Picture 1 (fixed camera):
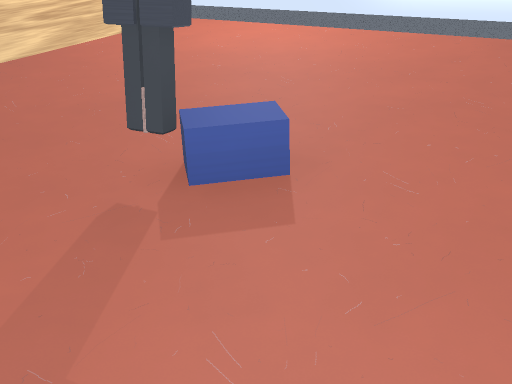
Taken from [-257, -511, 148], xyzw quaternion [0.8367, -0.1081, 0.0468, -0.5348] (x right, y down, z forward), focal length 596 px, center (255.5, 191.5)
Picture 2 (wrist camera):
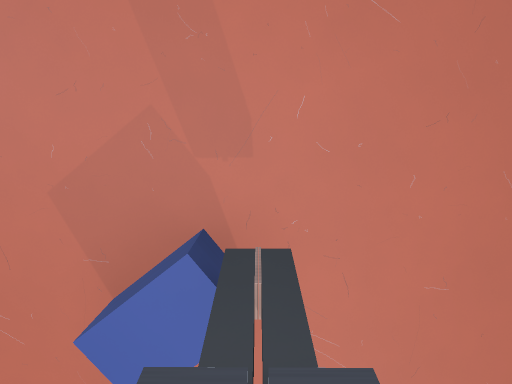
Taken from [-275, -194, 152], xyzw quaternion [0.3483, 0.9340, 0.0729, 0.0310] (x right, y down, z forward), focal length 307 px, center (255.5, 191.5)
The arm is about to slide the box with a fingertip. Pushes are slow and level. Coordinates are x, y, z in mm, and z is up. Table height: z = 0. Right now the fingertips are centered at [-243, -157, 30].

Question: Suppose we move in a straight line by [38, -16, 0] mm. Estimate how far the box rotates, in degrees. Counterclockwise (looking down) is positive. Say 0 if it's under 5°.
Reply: 28

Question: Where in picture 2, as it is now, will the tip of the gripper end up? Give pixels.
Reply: [165, 291]

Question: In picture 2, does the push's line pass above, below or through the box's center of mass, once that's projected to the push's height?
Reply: Above it

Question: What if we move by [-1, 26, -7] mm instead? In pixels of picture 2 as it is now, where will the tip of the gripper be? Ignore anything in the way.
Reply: [296, 296]

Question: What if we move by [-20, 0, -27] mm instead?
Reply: [288, 216]
